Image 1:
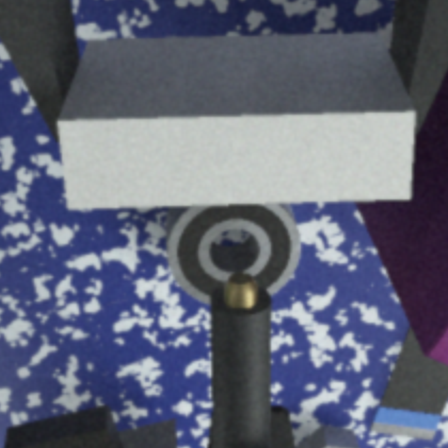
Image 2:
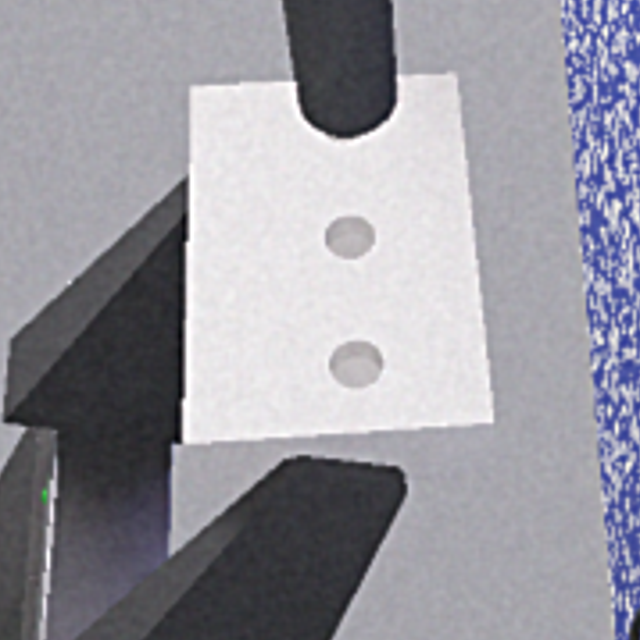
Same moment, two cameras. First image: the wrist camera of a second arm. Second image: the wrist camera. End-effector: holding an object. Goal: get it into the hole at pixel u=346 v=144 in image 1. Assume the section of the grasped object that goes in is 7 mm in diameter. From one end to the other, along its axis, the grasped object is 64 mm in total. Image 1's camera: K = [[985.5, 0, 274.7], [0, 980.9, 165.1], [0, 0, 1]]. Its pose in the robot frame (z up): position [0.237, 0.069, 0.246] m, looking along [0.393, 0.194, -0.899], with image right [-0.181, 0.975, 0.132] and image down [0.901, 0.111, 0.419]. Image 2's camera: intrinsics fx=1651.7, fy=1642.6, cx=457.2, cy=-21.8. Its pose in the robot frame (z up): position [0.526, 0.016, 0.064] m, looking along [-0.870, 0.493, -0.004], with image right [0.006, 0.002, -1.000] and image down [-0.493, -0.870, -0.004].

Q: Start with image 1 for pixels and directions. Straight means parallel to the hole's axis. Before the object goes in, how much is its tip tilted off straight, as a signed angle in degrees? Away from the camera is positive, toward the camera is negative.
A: +2°
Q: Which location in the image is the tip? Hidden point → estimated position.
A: [240, 278]
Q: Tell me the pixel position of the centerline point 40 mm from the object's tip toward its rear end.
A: [241, 437]
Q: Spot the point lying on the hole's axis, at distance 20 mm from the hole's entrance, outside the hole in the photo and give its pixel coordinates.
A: [344, 235]
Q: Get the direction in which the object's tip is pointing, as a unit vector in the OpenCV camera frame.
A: [0.01, -0.91, -0.40]
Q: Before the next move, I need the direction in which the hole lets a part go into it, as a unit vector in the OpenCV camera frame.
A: [-0.01, -0.90, -0.44]
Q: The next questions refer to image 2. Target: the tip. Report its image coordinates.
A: [350, 118]
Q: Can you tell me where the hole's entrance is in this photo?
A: [344, 122]
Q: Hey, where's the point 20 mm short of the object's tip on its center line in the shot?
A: [339, 21]
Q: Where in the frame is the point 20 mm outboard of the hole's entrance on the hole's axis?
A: [341, 38]
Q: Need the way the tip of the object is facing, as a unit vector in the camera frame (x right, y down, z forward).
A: [0.01, 0.63, 0.77]
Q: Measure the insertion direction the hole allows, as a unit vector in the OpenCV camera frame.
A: [-0.03, 0.65, 0.76]
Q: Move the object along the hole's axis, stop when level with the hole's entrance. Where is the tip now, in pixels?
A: [354, 242]
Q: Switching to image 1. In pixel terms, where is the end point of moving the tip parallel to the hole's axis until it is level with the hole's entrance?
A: [236, 145]
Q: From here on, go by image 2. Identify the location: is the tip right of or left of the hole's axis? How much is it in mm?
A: Right, 0.8 mm
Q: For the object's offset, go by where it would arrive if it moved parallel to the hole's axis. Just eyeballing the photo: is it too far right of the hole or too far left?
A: It's too far right.
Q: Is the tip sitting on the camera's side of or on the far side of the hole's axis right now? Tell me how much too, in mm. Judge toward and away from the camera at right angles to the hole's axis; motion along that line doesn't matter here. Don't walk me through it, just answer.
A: Camera's side, 20.6 mm
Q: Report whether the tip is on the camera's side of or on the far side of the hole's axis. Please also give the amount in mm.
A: Camera's side, 20.6 mm
